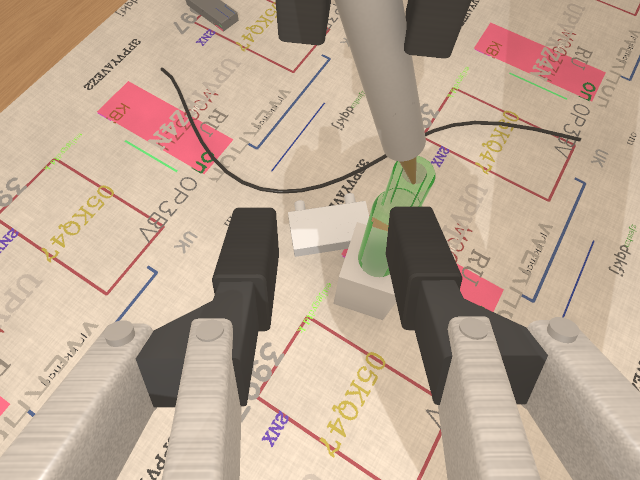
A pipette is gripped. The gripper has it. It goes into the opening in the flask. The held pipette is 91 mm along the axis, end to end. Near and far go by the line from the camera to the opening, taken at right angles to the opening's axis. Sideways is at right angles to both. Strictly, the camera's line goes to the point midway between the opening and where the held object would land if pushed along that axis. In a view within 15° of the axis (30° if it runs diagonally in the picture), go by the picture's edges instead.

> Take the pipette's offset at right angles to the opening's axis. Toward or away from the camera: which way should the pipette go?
Away from the camera
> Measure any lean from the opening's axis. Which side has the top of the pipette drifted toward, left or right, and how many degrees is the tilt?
Left, 18°
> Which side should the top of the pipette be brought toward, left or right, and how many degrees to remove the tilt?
Right, 18°
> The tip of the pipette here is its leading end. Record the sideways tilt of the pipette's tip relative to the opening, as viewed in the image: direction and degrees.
Right, 18°
